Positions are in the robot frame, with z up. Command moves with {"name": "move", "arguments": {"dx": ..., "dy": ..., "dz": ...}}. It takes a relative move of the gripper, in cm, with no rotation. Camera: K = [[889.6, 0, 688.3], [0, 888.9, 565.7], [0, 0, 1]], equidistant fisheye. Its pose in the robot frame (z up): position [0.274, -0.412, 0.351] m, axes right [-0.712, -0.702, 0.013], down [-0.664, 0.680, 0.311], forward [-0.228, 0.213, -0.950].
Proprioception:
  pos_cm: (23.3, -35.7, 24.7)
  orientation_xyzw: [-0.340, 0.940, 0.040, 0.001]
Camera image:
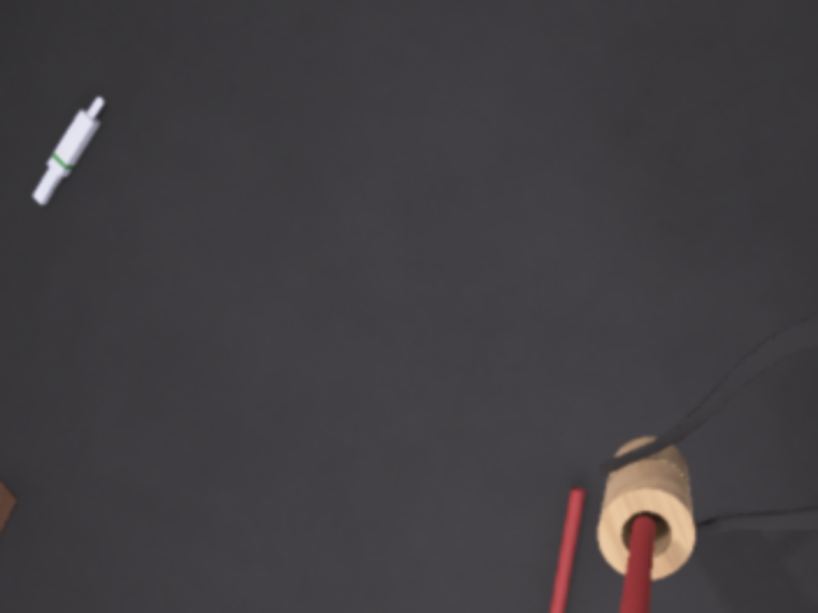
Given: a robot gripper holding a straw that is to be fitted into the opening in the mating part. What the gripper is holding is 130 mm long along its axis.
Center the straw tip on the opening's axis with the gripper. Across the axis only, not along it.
{"name": "move", "arguments": {"dx": -0.5, "dy": 0.5, "dz": 0.0}}
